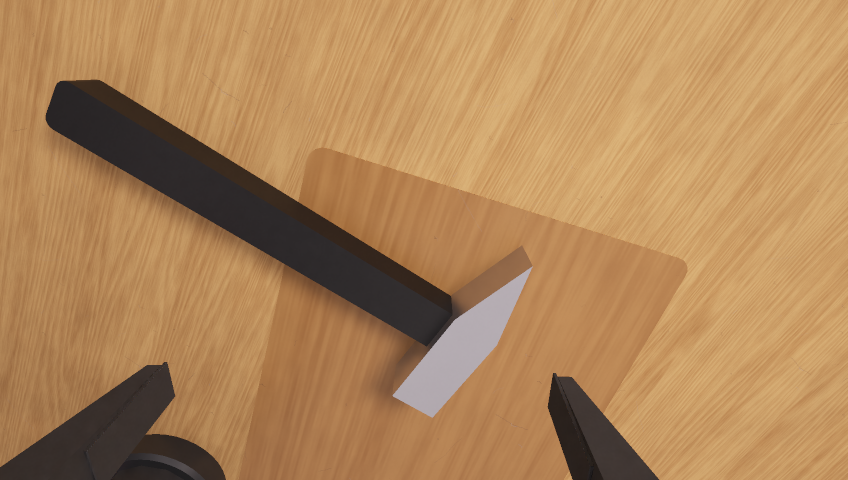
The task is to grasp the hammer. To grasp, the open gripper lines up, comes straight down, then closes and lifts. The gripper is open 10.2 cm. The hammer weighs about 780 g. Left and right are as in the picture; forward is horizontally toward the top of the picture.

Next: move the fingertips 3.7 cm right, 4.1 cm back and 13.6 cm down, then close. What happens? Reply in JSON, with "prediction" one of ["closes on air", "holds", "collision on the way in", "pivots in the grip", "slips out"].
{"prediction": "collision on the way in"}
